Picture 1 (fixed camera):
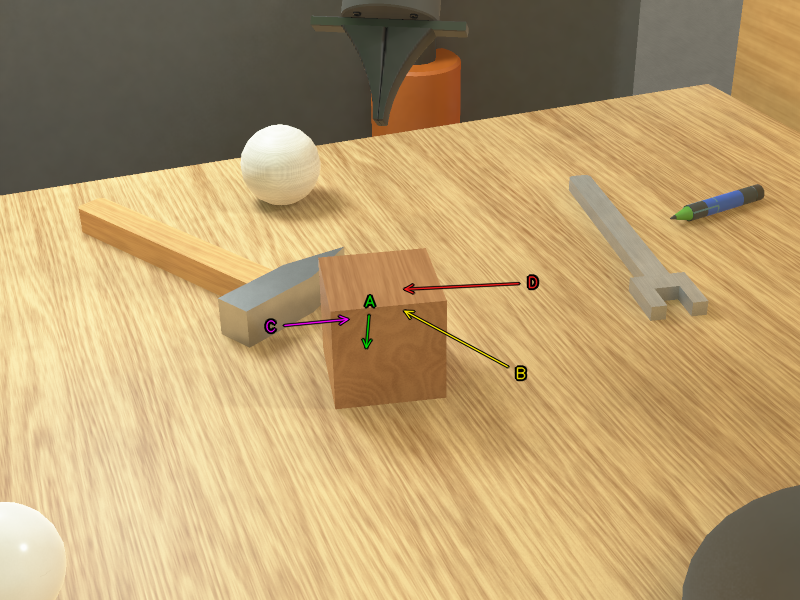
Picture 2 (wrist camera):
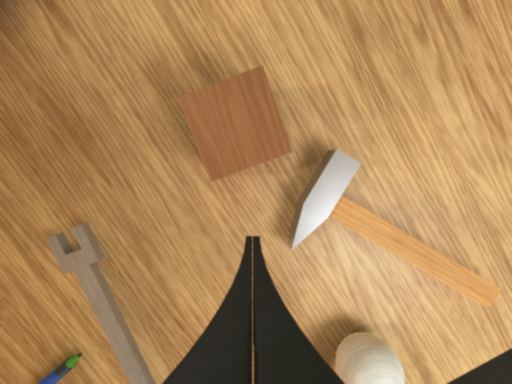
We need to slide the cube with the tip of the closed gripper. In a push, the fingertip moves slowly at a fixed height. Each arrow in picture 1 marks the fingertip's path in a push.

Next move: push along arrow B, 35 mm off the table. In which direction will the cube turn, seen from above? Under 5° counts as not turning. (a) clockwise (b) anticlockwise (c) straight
b
